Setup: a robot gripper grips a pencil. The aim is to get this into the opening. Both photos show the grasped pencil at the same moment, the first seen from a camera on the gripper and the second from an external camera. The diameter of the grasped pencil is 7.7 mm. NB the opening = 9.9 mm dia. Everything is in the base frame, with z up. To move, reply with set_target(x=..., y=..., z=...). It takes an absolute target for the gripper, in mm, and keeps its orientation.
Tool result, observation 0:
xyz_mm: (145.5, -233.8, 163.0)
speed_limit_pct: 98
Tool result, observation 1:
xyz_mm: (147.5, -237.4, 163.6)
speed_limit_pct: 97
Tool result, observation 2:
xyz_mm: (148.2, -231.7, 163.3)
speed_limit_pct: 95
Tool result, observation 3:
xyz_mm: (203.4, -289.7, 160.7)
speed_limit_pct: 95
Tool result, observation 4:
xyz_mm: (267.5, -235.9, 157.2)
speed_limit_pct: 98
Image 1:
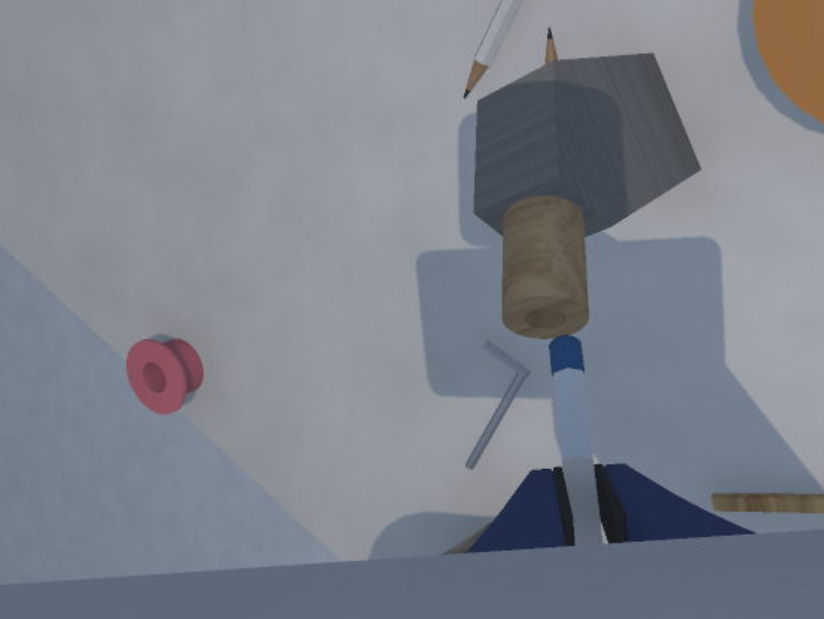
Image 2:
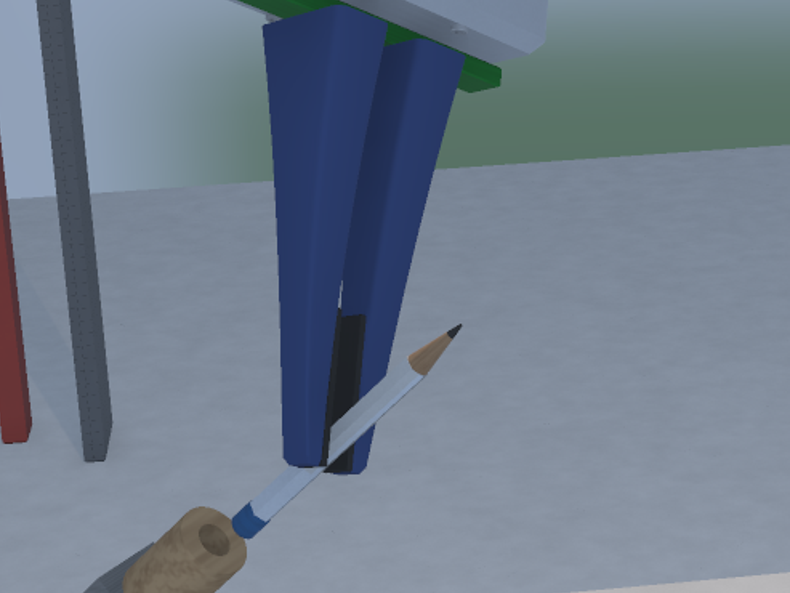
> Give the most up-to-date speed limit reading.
98%
